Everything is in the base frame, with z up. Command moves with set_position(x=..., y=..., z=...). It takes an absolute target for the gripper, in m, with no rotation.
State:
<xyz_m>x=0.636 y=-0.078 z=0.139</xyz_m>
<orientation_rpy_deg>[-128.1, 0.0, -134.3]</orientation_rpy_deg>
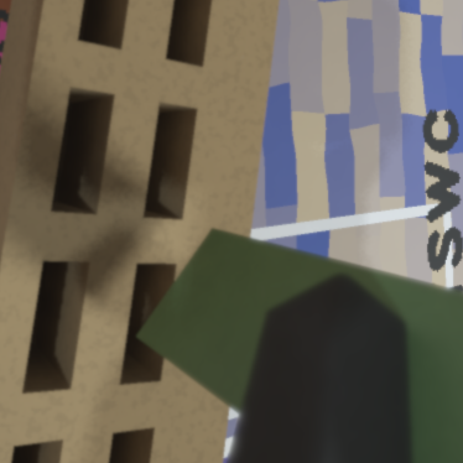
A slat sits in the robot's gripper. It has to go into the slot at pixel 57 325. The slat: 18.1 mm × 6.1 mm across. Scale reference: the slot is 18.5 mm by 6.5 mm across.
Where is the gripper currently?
x=0.636 y=-0.078 z=0.139
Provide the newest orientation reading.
[-128.1, 0.0, -134.3]
